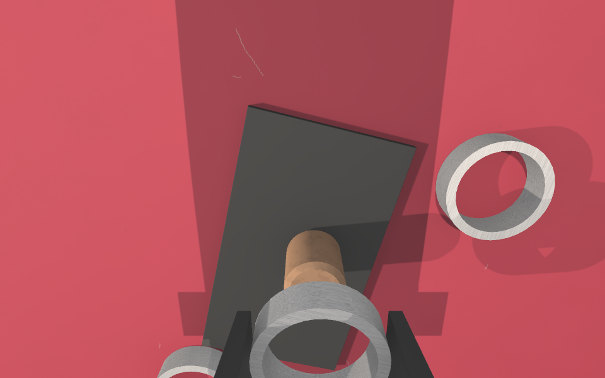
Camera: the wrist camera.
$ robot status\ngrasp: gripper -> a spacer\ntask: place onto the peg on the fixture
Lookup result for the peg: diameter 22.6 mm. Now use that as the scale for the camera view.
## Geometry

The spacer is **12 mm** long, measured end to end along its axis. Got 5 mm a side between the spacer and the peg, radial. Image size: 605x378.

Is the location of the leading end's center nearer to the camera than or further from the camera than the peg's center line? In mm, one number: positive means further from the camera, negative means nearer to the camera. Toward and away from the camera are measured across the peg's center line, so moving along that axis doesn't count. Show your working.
Leading end at [318, 334], peg at [315, 291]
Gap along the axis ≈ 19.3 mm
Pushed straight on, it lands at [316, 295]
Its miss has a component of 3.6 px further from the camera
Scale that way ≈ 2.32 px/mm
Offset = 3.6 / 2.32 = 1.6 mm
So: 1.6
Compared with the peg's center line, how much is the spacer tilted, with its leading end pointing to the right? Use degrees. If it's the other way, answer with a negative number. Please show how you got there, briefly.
Leading end at [318, 334]
10 mm back along its center line: [319, 359]
If it were straight, that would be at [319, 359]
The difference has a component of 0.0 px to the right
At about 3.49 px/mm, that's 0.0 / 3.49 = 0.0 mm
Its rear end leans asin(0.0 / 10) = 0° that way
So: 0
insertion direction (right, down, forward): [0.00, -0.37, 0.93]
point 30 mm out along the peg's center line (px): [318, 357]
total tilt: 0°
